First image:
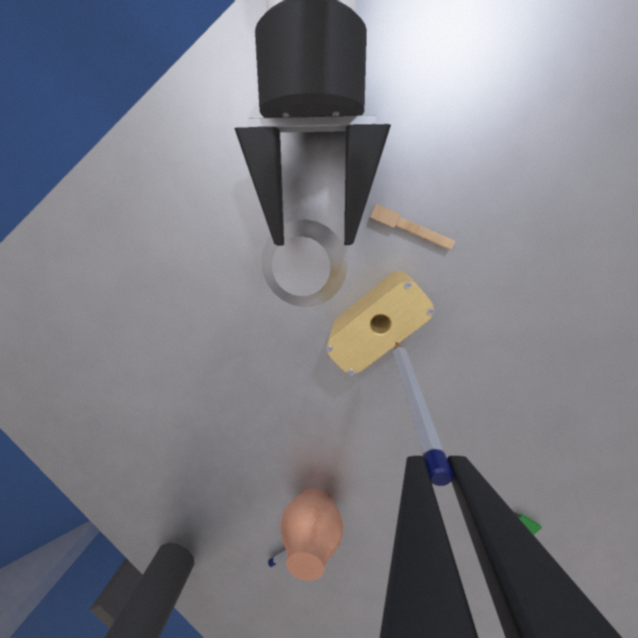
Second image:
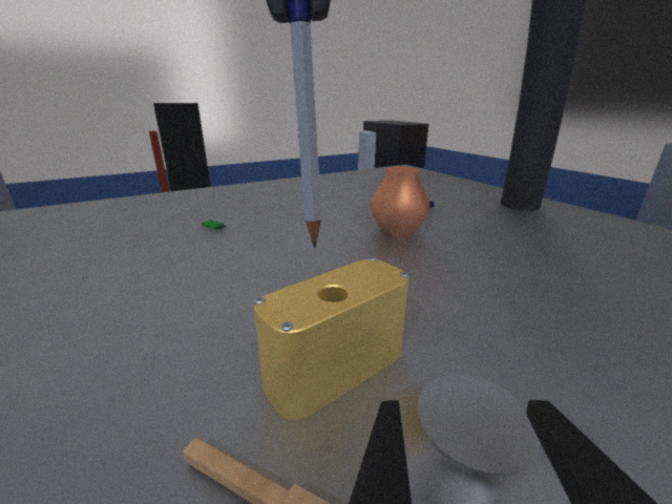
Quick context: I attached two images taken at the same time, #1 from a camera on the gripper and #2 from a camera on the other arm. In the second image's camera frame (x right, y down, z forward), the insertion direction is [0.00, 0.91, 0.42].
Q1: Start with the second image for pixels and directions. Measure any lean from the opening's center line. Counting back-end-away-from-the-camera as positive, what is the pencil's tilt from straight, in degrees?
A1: 7 degrees
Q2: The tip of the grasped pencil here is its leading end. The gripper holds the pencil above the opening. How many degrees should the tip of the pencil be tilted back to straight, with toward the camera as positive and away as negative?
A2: -7°
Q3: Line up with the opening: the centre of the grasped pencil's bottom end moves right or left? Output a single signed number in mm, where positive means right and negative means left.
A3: 10
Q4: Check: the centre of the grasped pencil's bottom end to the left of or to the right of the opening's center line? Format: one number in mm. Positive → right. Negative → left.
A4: -10
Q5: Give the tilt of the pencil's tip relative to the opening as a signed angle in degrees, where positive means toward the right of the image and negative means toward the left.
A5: +2°
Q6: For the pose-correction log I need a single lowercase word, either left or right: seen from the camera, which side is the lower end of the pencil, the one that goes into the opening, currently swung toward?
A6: right
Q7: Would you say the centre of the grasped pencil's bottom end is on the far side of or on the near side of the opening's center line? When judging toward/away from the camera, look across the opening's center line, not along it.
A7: far side
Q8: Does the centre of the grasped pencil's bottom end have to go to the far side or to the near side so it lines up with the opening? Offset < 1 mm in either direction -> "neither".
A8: near side
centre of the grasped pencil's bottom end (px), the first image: (396, 342)
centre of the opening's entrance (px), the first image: (380, 324)
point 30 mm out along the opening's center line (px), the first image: (383, 337)
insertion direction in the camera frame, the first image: [0.13, -0.29, 0.95]
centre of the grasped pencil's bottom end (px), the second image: (314, 247)
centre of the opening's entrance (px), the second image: (333, 292)
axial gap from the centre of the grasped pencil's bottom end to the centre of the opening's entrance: 25 mm
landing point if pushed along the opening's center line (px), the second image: (315, 287)
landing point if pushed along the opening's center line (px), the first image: (393, 331)
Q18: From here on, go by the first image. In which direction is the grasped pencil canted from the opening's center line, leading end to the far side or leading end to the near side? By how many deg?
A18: near side, 8 degrees
